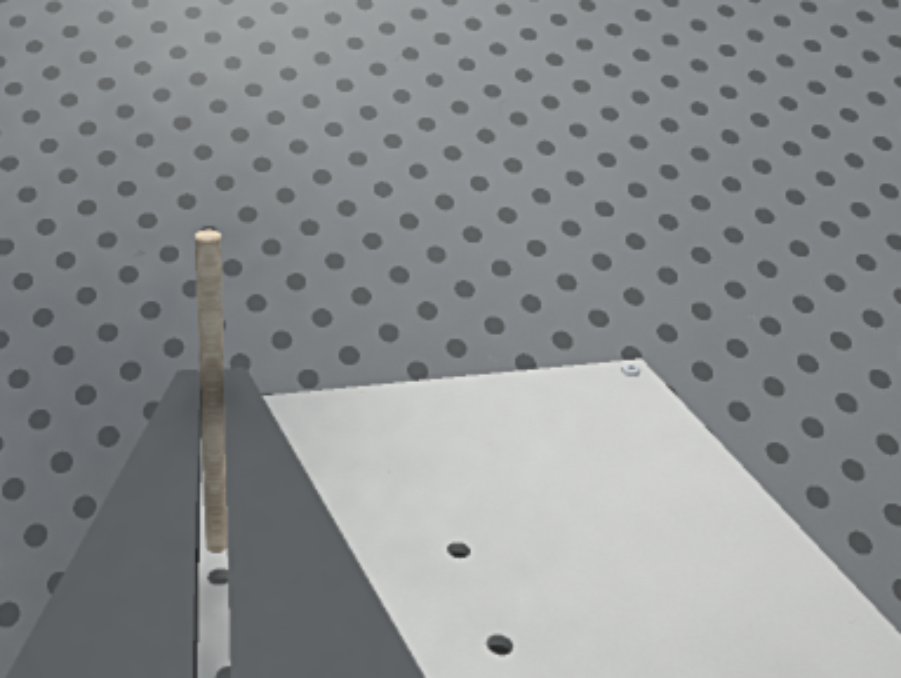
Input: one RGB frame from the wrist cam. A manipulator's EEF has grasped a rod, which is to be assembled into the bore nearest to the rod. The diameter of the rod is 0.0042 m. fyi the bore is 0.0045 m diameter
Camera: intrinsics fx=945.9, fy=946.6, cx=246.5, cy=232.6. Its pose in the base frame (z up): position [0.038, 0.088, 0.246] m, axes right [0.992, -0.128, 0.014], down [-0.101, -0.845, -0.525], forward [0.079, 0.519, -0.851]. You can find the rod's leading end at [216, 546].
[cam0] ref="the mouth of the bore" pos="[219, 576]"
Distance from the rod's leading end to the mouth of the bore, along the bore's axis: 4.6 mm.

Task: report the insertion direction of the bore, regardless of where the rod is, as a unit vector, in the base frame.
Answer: [-0.01, -0.58, -0.82]
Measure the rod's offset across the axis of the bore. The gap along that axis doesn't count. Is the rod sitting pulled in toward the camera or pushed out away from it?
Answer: Pushed out away from the camera, 3 mm.
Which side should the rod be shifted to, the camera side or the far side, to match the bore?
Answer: The camera side, 3 mm.
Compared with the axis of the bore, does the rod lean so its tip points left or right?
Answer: Left
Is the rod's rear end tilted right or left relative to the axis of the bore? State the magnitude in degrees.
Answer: 2 deg right
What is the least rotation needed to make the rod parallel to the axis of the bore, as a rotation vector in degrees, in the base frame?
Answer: [-2, -2, 1]
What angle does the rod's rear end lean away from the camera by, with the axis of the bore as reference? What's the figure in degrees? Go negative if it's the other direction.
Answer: -2
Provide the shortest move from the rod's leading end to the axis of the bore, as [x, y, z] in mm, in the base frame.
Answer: [-0.1, -2.5, 1.7]
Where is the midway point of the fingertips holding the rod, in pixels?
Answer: [212, 380]
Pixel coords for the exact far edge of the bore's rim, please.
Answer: [218, 568]
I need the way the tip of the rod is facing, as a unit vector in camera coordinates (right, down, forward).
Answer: [0.01, 0.90, 0.43]
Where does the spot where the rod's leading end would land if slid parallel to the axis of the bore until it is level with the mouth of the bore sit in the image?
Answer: [218, 565]
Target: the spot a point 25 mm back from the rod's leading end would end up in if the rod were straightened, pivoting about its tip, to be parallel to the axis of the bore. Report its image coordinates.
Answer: [207, 435]
